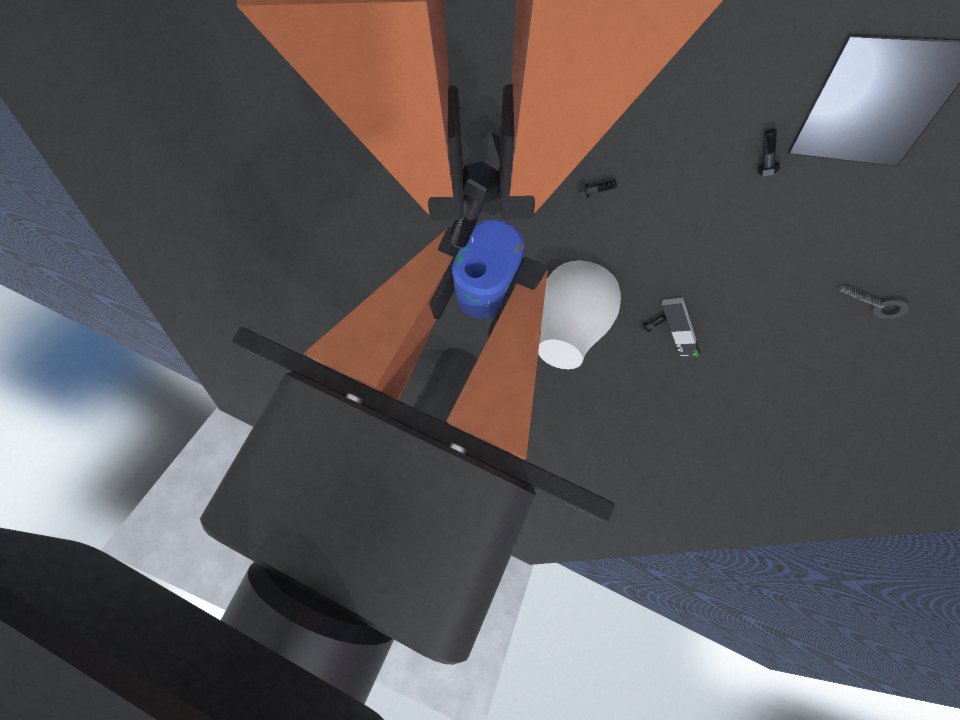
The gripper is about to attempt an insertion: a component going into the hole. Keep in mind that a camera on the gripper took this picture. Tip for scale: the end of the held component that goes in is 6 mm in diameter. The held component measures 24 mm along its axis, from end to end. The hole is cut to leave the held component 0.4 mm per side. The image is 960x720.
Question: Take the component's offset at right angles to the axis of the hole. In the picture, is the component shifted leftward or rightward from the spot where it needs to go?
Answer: It's shifted leftward.
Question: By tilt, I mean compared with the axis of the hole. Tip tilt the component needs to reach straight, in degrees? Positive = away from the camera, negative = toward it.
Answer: +10°
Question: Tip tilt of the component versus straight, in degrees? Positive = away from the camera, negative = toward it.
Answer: -10°
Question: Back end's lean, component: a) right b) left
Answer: a
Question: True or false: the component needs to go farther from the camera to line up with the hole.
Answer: False
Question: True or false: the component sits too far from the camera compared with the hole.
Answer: True
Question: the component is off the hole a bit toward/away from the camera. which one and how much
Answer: away, 6 mm
